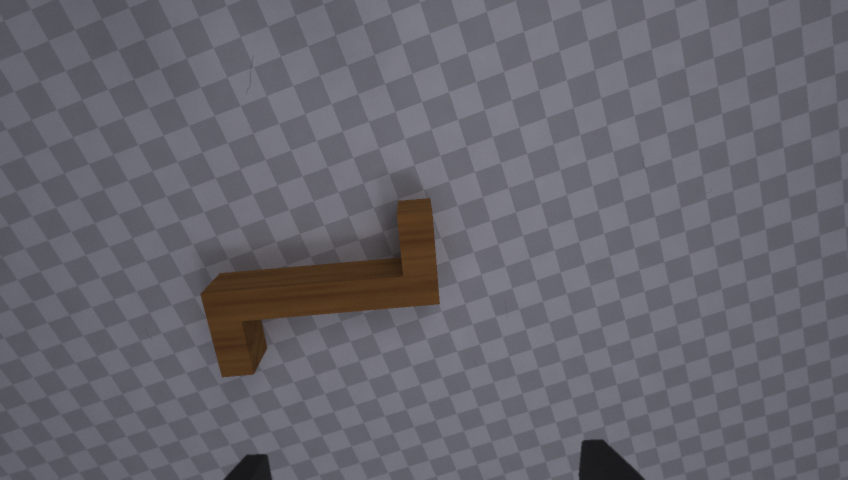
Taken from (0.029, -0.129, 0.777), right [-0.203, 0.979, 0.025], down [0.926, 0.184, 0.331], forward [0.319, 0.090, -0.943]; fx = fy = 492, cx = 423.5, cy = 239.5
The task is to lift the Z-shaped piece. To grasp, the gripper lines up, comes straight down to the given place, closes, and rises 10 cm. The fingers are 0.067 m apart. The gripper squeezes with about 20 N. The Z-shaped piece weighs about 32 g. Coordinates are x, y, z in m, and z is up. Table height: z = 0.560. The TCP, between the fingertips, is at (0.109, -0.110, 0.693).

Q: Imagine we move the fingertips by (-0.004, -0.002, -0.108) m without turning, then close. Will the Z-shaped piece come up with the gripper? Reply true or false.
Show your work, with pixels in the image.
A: Open fingertips: (335, 264) and (494, 258)
Their height above the table: 0.026 m
Way in: clear.
Between the pads: nothing. They close 0.003 m short of it.
Answer: false
